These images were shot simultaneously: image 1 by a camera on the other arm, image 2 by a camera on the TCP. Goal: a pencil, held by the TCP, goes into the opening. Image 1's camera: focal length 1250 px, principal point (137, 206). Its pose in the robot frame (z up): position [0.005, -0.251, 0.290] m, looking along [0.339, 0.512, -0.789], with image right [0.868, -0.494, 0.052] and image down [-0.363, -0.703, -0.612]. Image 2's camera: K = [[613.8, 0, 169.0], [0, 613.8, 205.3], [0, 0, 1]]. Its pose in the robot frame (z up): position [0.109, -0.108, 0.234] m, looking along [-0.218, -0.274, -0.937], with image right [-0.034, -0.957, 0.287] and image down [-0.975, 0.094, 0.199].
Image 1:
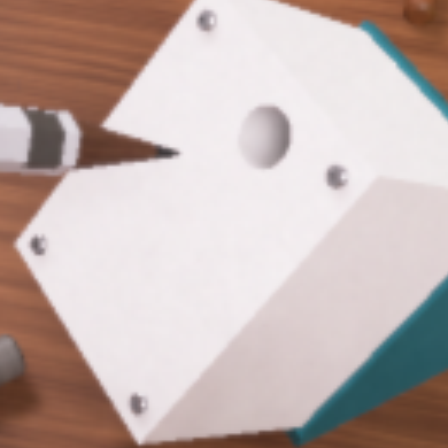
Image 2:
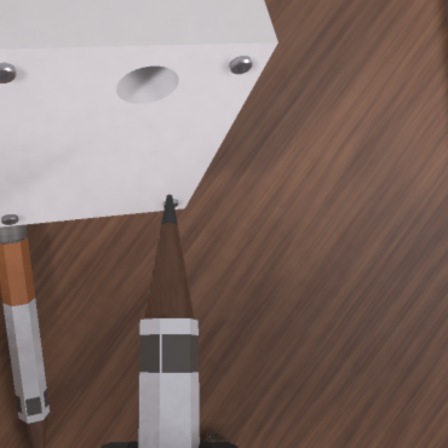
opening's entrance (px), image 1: (264, 137)
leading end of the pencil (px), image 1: (178, 153)
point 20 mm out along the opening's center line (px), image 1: (194, 123)
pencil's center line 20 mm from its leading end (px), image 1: (77, 145)
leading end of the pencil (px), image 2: (169, 195)
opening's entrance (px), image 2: (147, 85)
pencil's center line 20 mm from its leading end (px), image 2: (169, 305)
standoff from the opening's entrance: 20 mm
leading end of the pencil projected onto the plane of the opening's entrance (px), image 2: (149, 102)
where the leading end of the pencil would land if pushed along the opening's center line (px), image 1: (249, 165)
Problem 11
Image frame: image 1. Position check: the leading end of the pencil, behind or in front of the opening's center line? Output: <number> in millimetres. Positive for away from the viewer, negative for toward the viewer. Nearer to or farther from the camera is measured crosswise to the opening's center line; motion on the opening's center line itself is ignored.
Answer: 2
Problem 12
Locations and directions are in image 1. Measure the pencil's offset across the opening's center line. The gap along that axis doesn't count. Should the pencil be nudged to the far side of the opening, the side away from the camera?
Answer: No
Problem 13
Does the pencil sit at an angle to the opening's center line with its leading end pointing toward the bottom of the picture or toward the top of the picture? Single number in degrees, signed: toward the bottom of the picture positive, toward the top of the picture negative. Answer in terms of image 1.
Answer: -4
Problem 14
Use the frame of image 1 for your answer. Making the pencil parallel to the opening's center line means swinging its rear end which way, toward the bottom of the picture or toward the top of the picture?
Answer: up
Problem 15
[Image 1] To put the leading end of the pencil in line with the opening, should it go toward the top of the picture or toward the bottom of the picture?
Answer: up
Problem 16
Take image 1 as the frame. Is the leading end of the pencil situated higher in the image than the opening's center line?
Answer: no
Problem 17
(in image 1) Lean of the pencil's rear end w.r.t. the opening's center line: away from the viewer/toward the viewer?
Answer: away
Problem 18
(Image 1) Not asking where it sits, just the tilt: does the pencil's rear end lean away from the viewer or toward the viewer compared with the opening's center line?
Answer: away
